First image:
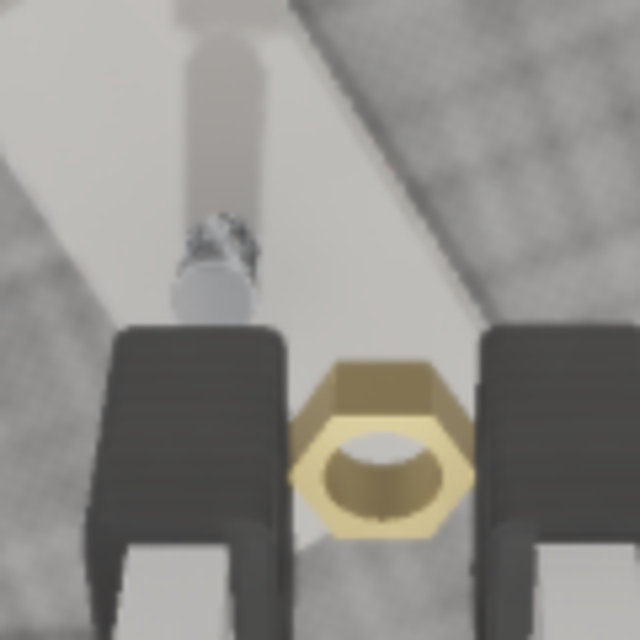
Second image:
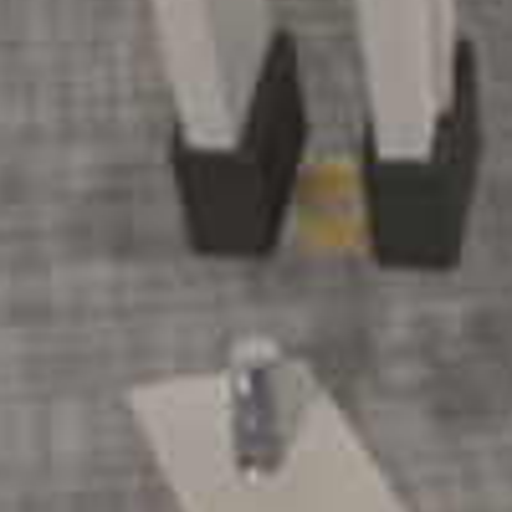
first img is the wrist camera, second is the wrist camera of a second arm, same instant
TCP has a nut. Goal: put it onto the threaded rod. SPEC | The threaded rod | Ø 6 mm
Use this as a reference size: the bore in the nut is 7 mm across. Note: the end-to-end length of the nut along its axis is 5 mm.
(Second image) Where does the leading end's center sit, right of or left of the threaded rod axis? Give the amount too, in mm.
Right, 10.0 mm
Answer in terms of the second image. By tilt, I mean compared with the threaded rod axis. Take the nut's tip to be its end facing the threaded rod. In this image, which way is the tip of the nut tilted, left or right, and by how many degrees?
Right, 7.1 degrees
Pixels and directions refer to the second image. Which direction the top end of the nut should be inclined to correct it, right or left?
It should be inclined to the right.
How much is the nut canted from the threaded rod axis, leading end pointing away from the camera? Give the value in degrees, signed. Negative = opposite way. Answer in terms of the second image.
22.8
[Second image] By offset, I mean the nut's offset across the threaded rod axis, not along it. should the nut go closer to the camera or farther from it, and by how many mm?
farther from the camera, 5.1 mm
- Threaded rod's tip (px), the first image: (213, 302)
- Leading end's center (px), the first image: (382, 420)
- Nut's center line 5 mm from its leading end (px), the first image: (382, 476)
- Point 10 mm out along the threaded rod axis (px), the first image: (206, 341)
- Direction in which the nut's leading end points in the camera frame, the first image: [-0.02, -0.62, 0.78]
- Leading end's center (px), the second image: (343, 220)
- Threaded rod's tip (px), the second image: (256, 349)
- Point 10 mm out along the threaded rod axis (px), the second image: (255, 272)
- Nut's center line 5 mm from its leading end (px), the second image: (338, 190)
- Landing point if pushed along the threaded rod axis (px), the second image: (341, 368)
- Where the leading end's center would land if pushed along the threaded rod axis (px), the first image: (373, 337)
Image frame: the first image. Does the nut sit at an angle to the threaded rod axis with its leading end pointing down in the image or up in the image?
Up
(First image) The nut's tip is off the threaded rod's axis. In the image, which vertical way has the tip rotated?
Up
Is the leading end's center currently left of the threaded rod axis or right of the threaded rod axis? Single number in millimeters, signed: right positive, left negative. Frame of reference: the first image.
10.9
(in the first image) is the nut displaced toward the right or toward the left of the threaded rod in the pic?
toward the right
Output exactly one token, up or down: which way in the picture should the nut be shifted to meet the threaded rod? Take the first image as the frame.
up
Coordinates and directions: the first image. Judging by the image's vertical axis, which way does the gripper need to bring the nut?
Up
